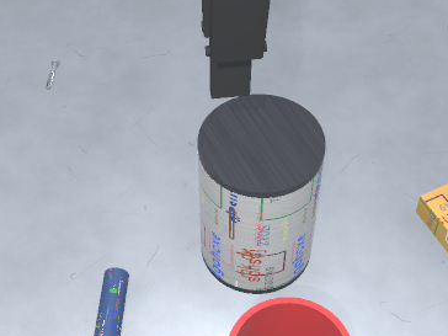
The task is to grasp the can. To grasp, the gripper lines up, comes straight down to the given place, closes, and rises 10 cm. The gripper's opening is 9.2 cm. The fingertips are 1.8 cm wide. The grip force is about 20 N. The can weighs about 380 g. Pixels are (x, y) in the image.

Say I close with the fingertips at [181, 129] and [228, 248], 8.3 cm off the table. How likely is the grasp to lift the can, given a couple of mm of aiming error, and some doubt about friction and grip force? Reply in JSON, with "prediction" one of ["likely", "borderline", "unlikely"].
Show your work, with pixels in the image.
Way in: clear.
The fingers overlap it by 2.7 cm from their tips.
They meet a corner or a slope.
That's too steep for friction to hold.
Answer: {"prediction": "unlikely"}
